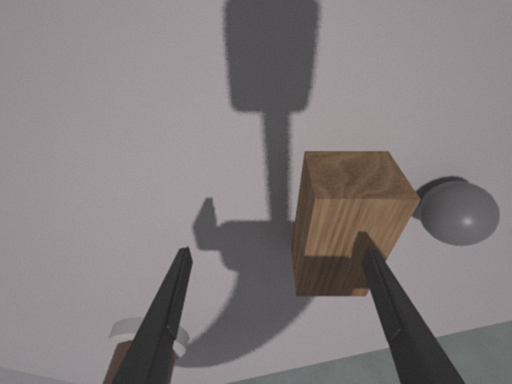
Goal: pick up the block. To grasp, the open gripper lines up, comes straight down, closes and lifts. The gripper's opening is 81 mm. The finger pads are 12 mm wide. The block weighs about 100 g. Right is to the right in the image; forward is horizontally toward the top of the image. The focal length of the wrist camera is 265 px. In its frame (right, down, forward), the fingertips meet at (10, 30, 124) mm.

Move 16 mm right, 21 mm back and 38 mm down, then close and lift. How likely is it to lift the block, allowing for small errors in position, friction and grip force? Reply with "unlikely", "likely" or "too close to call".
unlikely

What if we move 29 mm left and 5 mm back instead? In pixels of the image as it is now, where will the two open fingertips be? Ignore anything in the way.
(133, 260) and (301, 262)

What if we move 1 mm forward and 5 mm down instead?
(192, 243) and (361, 245)

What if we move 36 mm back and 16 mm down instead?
(206, 266) and (339, 268)

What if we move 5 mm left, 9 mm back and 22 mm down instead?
(193, 230) and (339, 231)

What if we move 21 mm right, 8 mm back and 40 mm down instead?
(241, 206) and (376, 208)

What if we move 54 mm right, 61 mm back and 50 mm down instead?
(287, 246) and (393, 247)

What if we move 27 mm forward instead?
(180, 213) and (382, 215)

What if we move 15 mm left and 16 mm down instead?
(167, 228) and (325, 229)
